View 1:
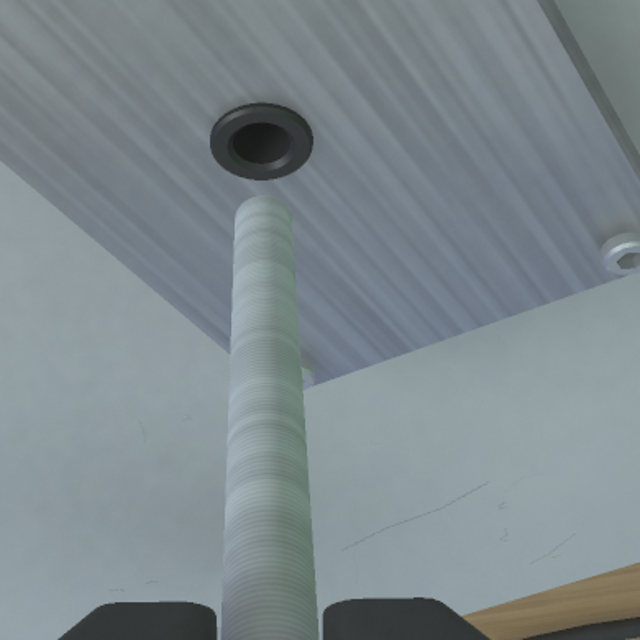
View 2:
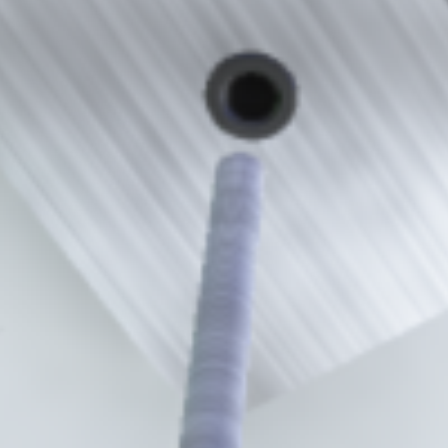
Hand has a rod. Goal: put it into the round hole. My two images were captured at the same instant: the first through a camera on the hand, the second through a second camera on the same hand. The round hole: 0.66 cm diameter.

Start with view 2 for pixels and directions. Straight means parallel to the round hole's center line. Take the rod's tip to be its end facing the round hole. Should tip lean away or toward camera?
away

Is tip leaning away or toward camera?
toward

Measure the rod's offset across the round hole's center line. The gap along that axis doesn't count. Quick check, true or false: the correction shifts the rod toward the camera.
True

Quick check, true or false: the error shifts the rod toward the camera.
False

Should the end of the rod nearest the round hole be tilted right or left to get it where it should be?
right

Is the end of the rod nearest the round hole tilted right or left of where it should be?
left

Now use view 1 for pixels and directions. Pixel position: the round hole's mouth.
(261, 147)

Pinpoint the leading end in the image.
(263, 218)

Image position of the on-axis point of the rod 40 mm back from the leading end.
(268, 538)

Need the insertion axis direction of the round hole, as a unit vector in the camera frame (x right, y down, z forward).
[-0.01, -0.68, 0.73]

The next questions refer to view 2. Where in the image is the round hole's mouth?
(250, 98)

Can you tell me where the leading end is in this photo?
(241, 168)

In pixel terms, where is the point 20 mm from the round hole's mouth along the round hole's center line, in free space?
(236, 161)

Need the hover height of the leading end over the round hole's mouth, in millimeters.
14 mm

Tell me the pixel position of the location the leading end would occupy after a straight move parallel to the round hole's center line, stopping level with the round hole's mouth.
(250, 125)

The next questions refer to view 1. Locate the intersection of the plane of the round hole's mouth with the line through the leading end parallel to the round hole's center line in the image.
(262, 124)

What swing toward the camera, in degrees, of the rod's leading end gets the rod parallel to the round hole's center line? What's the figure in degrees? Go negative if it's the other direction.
17.7

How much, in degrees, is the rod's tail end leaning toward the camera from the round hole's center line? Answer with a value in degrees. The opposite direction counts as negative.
17.7
